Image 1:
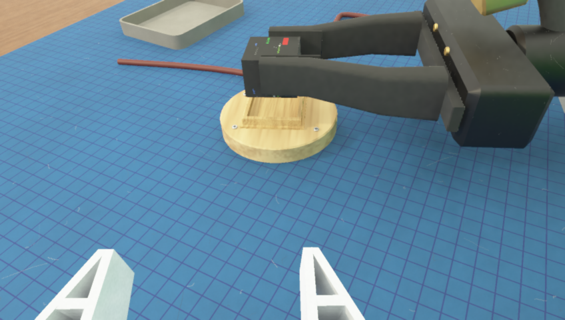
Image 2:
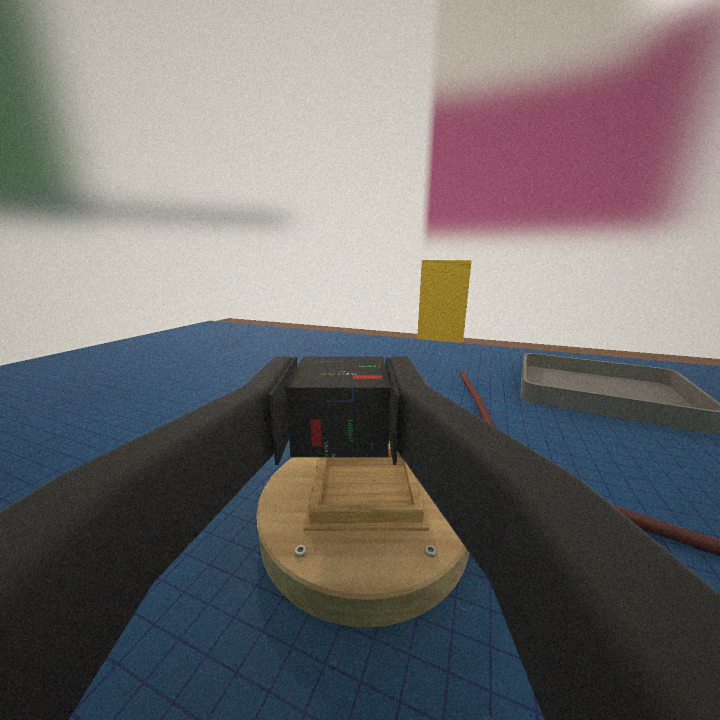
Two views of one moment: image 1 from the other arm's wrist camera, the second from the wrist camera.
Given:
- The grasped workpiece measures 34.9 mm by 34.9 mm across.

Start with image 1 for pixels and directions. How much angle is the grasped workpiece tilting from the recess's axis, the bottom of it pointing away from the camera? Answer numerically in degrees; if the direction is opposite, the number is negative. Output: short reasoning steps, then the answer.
Bottom at (274, 84)
20 mm back along its center line: (272, 57)
If it were straight, that would be at (272, 57)
The difference has a component of 0.0 px closer to the camera
At about 0.69 px/mm, that's 0.0 / 0.69 = 0.0 mm
Its back end leans asin(0.0 / 20) = 0° that way
Final answer: 0
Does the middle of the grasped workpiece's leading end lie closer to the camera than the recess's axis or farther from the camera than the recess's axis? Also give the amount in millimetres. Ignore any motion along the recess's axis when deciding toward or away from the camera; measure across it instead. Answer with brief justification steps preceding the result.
Image 1: bottom at (274, 84), recess at (274, 102)
Image 2: bottom at (342, 432), recess at (365, 473)
Let g be the gap along the axis, d the offset away from image 1's camera, and s the offset to the right in image 1
s ≈ 0.7 mm
In image 1 it looks 12.9 mm out along the axis: 0.84 g + 0.54 d = 12.9
In image 2 it looks -9.7 mm across the axis (right is positive): 0.98 d + 0.17 s = -9.7
Solving: g = 21.8 mm, d = -10.0 mm
Final answer: 10.0 mm closer
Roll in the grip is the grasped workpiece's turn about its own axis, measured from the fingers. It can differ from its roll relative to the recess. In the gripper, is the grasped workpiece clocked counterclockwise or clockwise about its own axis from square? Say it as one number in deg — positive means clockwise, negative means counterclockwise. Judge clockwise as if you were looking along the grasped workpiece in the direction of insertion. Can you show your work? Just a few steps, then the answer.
Across its bottom, its midline runs from (250, 83) to (299, 84)
Square in the fingers, that would run from (250, 83) to (299, 84)
So it's rolled about 0°
Final answer: 0
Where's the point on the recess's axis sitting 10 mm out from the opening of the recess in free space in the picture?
(274, 91)
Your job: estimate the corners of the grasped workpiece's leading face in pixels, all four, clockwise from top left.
(253, 71), (300, 72), (297, 98), (245, 97)
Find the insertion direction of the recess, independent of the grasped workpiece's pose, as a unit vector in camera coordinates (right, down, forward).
[0.04, 0.75, 0.66]
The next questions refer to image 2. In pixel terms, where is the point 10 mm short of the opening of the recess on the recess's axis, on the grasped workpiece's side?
(365, 453)
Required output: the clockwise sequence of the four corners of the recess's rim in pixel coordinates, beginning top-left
(327, 449), (402, 449), (414, 504), (317, 504)
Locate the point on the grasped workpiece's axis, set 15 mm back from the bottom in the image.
(341, 398)
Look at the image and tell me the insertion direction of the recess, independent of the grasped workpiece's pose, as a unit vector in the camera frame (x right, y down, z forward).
[0.00, 0.95, 0.30]
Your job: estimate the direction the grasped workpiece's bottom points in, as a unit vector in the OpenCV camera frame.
[0.00, 0.95, 0.30]
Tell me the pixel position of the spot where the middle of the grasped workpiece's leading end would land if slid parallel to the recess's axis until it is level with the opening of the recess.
(342, 476)
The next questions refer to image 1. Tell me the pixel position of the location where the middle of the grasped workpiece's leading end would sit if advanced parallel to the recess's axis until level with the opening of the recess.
(276, 110)
